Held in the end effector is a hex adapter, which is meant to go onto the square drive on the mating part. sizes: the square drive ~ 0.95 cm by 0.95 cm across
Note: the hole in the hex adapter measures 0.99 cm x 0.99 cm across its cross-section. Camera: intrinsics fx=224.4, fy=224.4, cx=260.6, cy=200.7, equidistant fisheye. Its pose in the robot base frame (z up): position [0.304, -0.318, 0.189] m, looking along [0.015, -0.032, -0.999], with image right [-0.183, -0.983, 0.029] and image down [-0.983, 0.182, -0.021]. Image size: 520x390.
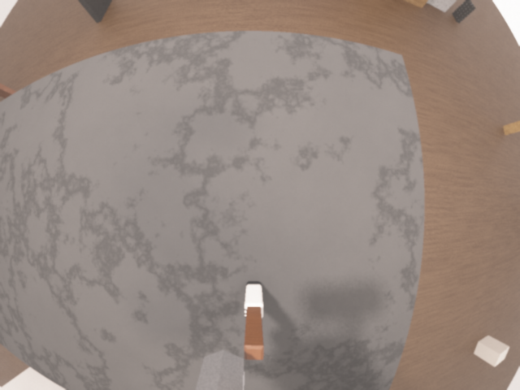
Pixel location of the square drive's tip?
(253, 354)
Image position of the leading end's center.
(224, 365)
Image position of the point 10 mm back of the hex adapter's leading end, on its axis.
(222, 379)
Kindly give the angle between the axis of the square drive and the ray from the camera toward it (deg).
38
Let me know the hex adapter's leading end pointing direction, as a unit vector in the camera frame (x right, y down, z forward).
[-0.06, 0.01, 1.00]
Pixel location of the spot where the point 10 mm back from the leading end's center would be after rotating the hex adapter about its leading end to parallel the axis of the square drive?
(221, 379)
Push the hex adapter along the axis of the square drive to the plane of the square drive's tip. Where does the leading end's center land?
(226, 355)
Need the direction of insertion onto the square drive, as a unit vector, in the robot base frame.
[0.00, 0.00, -1.00]
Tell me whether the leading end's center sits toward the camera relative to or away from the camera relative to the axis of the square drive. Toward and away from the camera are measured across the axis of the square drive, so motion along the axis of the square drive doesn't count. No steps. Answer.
away
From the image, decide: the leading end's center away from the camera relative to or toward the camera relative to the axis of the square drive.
away
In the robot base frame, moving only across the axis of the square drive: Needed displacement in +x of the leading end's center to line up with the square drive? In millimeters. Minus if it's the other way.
-1.6
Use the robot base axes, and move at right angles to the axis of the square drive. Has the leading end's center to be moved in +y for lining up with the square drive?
no
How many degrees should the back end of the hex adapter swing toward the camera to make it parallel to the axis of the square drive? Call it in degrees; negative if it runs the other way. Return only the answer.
1
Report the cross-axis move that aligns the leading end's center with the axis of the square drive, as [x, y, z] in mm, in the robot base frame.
[-1.6, -13.3, 0.0]
